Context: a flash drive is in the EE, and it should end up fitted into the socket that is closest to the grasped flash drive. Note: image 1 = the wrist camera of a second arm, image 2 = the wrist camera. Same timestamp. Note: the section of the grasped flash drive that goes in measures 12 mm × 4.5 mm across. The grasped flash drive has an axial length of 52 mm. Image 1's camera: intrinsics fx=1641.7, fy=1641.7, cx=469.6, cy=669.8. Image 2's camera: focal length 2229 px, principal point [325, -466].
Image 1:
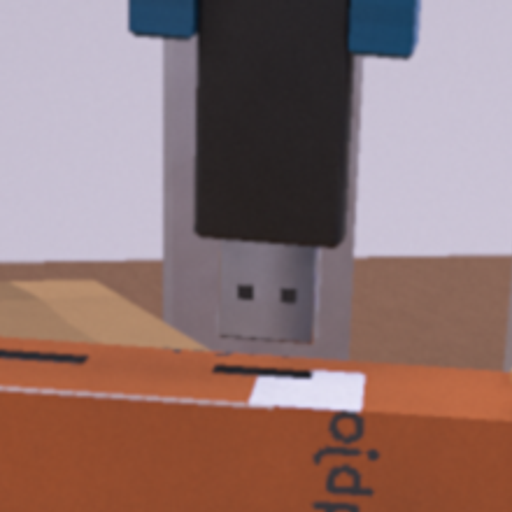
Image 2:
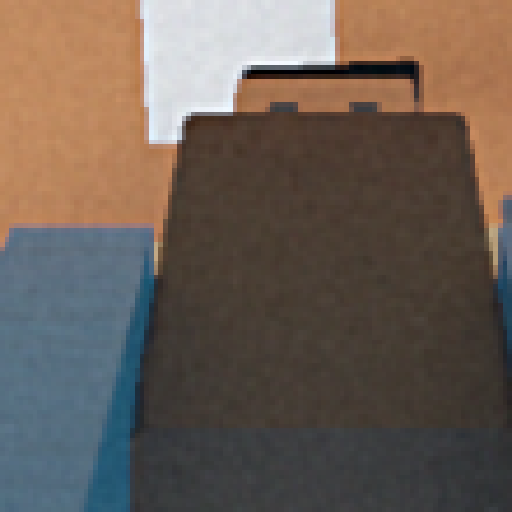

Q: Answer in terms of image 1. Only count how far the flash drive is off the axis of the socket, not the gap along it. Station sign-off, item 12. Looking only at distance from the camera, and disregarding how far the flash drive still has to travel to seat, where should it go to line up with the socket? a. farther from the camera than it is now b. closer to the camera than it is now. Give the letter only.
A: a
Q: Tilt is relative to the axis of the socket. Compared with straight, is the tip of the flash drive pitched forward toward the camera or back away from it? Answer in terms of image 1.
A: The tip is pitched forward toward the camera.
